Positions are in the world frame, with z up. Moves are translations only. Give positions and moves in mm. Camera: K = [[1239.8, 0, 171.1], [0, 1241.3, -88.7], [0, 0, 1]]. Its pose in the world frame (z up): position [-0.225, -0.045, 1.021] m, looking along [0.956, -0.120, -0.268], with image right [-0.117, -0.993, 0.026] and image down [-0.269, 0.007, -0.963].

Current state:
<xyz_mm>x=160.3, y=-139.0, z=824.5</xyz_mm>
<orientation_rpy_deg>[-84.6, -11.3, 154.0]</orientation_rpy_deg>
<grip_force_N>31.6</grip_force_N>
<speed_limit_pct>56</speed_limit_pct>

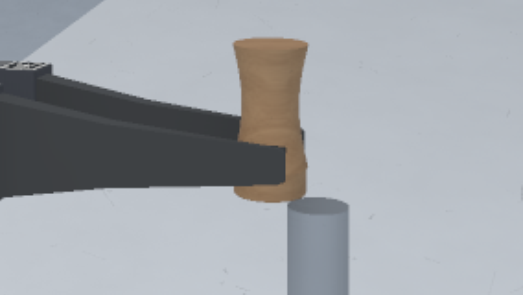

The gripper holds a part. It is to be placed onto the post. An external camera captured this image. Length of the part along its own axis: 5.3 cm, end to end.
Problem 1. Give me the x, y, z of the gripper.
x=160.3, y=-139.0, z=824.5
